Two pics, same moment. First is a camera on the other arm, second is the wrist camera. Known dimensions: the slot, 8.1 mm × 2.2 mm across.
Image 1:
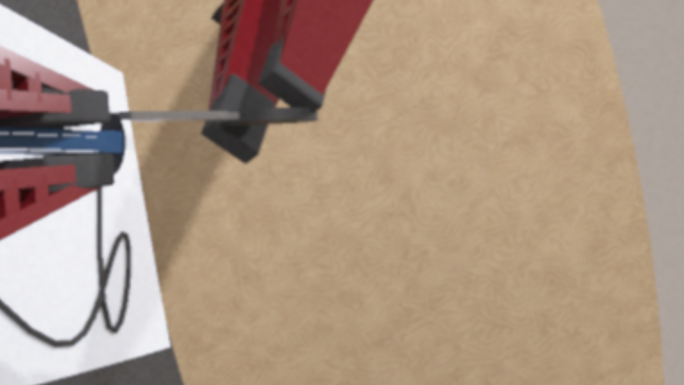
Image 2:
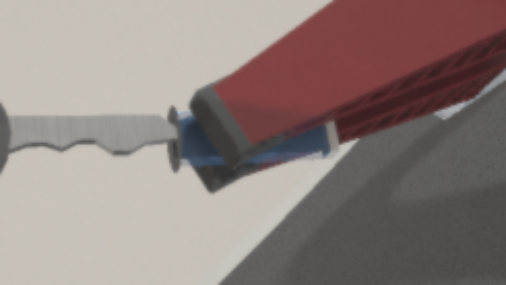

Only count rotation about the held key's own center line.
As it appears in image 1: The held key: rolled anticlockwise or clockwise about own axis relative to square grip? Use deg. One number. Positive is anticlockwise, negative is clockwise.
-24
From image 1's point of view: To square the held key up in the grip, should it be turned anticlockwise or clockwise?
anticlockwise
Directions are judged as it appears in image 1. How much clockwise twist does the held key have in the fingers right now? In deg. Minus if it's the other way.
24
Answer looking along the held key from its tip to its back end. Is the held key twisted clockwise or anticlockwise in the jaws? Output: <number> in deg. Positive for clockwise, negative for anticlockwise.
24
